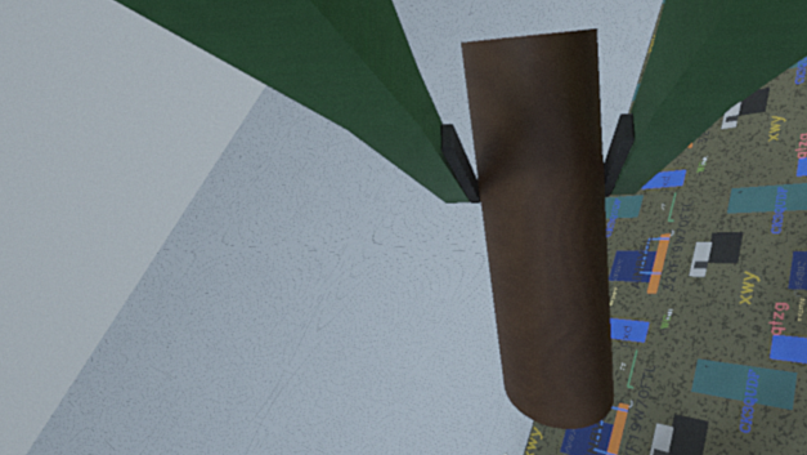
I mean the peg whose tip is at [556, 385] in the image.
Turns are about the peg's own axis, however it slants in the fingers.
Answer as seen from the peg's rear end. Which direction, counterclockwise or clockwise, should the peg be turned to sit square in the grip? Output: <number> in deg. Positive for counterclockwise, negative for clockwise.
-26
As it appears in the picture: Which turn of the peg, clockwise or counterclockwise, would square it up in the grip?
Clockwise
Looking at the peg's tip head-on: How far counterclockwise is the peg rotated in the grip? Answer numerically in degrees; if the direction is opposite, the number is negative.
-26
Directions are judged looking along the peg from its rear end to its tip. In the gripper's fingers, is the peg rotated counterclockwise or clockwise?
Counterclockwise
